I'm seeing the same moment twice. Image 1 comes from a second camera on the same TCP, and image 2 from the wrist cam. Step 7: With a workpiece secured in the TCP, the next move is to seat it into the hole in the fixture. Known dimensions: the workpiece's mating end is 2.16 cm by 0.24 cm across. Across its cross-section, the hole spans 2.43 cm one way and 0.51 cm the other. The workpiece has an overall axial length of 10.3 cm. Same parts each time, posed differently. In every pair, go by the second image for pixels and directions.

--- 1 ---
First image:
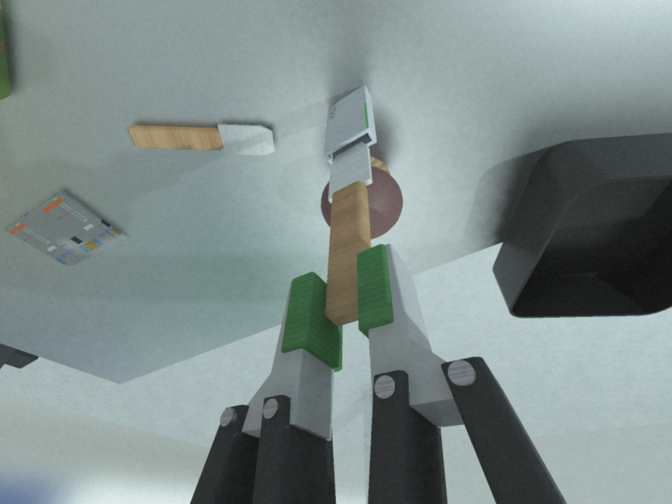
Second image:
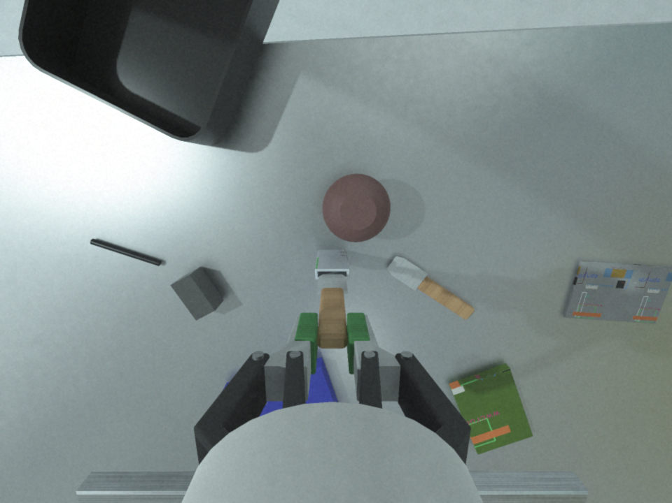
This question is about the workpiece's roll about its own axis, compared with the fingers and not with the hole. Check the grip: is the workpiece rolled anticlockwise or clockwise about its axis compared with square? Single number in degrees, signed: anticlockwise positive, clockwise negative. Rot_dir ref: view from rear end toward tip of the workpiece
0
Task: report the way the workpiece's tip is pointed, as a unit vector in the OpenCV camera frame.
[0.00, -0.26, 0.96]
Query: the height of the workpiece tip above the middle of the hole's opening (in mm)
1.4

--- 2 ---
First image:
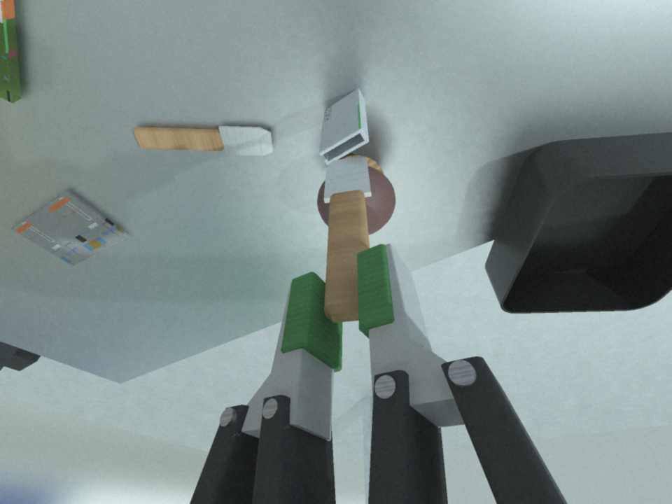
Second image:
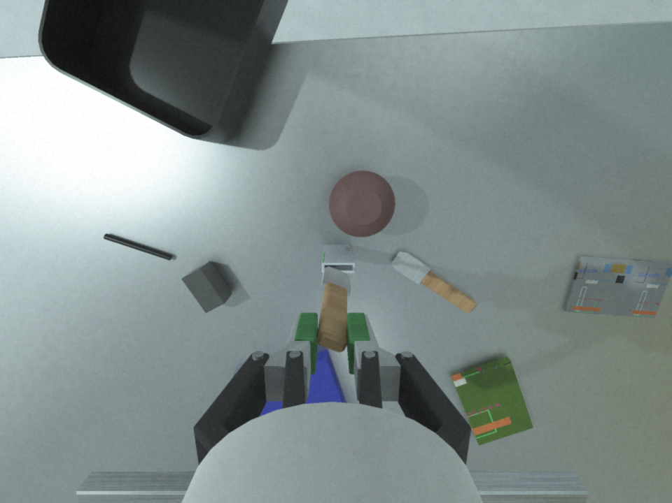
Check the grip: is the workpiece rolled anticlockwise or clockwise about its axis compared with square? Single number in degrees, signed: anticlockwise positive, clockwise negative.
-22
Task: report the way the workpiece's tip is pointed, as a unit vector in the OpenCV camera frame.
[0.04, -0.31, 0.95]
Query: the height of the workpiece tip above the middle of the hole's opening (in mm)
11.3

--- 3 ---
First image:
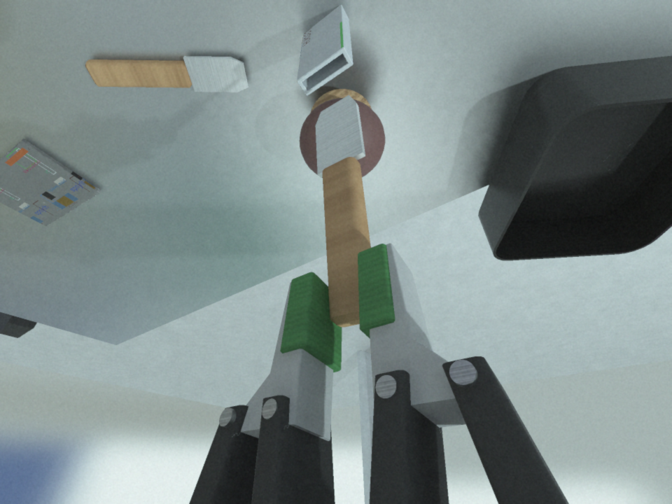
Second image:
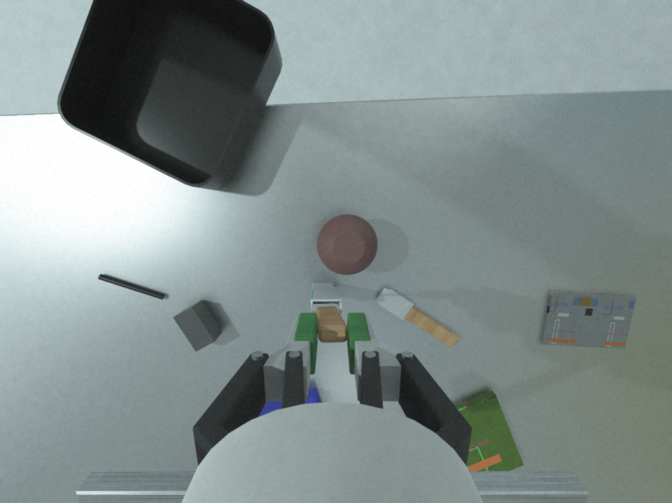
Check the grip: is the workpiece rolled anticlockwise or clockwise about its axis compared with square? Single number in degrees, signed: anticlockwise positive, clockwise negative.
1
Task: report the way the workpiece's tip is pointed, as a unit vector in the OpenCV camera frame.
[-0.07, 0.02, 1.00]
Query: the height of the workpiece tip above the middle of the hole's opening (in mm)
21.6
